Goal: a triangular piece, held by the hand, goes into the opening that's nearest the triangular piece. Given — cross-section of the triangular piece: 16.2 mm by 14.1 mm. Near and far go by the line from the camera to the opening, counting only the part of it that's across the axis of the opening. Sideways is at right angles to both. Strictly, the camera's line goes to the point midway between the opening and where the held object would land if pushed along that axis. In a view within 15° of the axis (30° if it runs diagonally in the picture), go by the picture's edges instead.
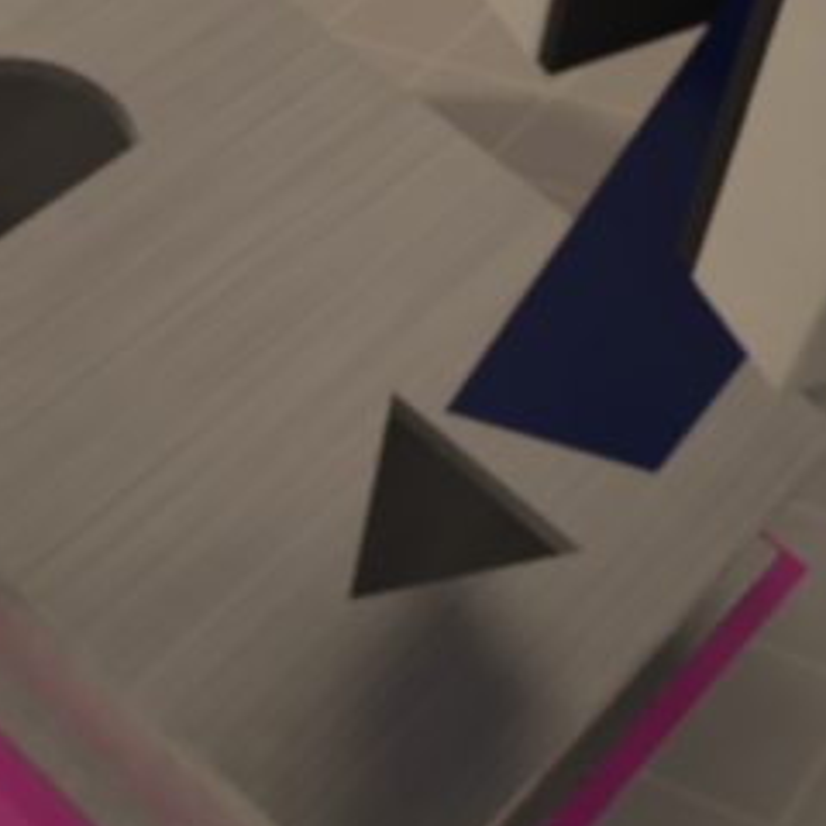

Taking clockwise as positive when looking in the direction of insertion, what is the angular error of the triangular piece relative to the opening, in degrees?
22°

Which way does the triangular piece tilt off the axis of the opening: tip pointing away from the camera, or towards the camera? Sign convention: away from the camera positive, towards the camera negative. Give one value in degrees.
-7

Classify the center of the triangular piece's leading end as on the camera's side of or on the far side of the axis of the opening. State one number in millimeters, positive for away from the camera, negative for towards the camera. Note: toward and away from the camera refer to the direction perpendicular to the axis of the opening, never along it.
1.5

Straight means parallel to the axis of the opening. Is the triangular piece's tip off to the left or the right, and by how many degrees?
The left, 10°

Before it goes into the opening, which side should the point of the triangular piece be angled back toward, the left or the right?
It should be angled back toward the right.

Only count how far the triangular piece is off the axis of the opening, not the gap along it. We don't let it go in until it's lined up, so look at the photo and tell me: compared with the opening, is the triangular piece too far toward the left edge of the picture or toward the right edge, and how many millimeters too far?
Toward the right edge, 3.5 mm

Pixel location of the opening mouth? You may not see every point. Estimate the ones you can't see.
(442, 511)

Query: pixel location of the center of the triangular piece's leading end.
(541, 398)

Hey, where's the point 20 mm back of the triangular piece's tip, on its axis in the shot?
(673, 215)

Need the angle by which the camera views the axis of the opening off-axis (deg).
36°

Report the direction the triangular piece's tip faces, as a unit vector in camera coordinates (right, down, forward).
[-0.40, 0.74, 0.55]

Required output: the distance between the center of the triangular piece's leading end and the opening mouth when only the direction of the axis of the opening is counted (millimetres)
14.5 mm

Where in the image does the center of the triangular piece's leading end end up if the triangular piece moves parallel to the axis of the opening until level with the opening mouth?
(492, 515)

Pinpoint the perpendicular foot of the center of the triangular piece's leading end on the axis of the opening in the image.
(488, 394)
